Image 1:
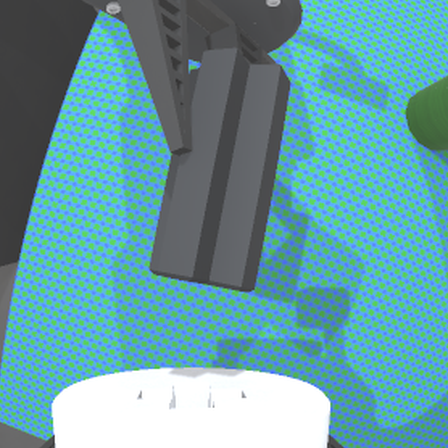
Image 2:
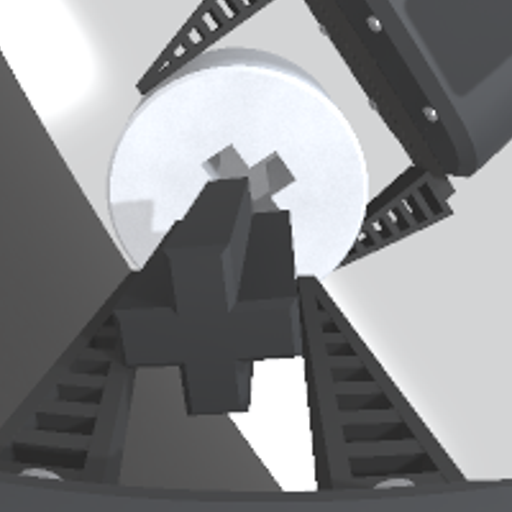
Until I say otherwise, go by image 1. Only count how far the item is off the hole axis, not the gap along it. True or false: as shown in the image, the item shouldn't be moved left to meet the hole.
False

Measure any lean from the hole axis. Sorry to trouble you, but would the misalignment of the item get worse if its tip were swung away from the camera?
Yes

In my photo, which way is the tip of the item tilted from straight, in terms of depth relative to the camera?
Away from the camera

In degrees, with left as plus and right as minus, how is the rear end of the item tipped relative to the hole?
-11°

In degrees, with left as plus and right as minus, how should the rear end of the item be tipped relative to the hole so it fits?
+11°

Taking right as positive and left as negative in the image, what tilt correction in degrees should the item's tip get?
11°

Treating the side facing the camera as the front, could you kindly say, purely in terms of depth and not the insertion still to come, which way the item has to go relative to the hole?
Toward the front

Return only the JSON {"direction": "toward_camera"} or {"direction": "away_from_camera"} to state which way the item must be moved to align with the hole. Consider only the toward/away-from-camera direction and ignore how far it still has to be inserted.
{"direction": "toward_camera"}
